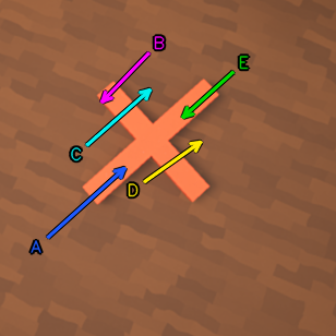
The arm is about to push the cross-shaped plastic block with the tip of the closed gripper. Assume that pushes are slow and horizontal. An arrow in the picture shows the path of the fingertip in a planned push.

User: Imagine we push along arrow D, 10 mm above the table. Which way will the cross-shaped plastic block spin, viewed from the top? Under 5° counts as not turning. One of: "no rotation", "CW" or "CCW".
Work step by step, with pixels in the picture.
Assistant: The push goes from [144, 181] to [200, 142].
In the picture, it goes mostly right.
The center of mass is at [151, 140].
The push's line passes below the center of mass.
Pushing right, below the center of mass, turns it counterclockwise.
Answer: CCW
